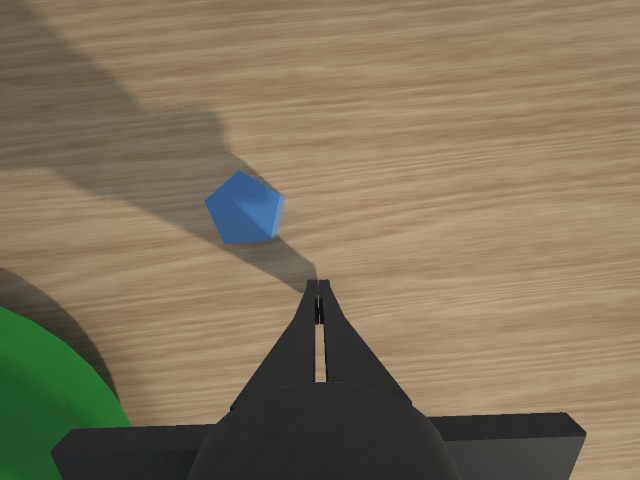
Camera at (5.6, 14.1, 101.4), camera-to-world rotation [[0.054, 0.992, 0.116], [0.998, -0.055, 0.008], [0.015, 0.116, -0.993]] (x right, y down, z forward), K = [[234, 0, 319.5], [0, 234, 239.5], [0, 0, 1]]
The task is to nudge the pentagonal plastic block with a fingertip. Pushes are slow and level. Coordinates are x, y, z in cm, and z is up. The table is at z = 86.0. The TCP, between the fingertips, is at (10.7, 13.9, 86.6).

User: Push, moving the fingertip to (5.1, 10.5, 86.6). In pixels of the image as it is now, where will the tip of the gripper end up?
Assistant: (257, 207)

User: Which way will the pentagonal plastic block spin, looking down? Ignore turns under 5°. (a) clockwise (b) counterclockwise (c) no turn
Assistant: b

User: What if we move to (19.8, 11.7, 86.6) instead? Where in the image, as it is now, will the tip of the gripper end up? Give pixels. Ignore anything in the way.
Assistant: (293, 419)
